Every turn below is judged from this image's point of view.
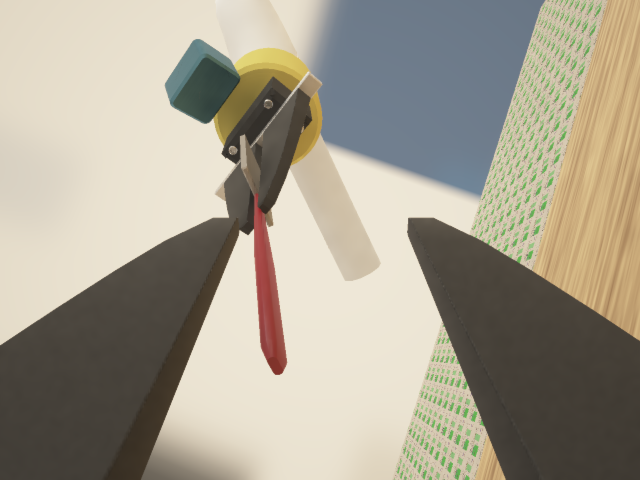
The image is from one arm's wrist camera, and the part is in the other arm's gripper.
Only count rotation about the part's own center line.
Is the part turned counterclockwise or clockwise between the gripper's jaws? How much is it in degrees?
32 deg clockwise
